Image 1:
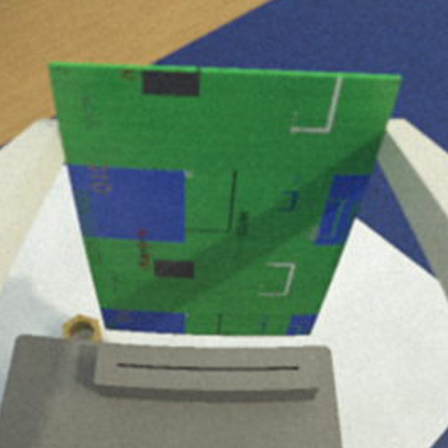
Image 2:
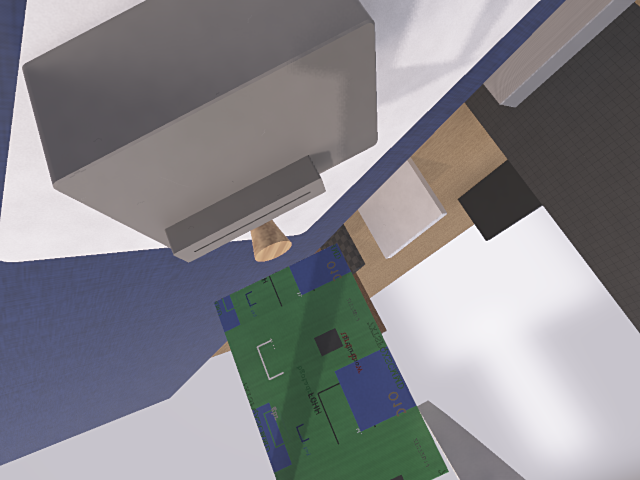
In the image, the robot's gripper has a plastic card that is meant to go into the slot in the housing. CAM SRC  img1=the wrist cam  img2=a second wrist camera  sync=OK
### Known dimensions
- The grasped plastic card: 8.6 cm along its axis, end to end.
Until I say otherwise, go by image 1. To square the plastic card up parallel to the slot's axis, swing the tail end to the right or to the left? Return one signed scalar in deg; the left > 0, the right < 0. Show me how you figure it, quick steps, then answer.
Leading end at (207, 334)
50 mm back along its center line: (216, 221)
If it were straight, that would be at (208, 221)
The difference has a component of 7.5 px to the right
At about 5.24 px/mm, that's 7.5 / 5.24 = 1.4 mm
Its tail end leans asin(1.4 / 50) = 2° that way, so its leading end points to the left
So: 2

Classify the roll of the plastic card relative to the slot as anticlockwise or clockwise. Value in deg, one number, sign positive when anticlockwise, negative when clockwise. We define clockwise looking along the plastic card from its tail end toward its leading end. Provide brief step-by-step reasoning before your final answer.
Across its leading end, its midline runs from (110, 329) to (305, 335)
Matched to the slot, that would run from (110, 329) to (305, 335)
So it's rolled about 0°
So: 0

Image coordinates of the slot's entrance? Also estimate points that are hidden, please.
(207, 368)

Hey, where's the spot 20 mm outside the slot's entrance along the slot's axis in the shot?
(207, 341)

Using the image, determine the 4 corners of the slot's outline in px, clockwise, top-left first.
(120, 363), (295, 366), (295, 369), (120, 366)

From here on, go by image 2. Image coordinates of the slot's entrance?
(252, 221)

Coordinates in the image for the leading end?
(275, 272)

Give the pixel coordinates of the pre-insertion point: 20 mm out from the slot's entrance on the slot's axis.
(271, 263)

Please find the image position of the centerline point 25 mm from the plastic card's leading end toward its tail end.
(300, 331)

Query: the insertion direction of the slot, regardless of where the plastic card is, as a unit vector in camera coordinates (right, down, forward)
[-0.43, -0.84, 0.32]

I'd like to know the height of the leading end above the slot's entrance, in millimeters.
24.3

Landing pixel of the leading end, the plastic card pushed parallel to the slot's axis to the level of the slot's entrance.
(252, 221)

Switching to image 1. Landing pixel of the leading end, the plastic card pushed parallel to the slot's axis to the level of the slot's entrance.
(207, 368)

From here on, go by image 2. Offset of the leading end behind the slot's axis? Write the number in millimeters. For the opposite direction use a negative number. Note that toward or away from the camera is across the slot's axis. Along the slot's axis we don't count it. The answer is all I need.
0.0
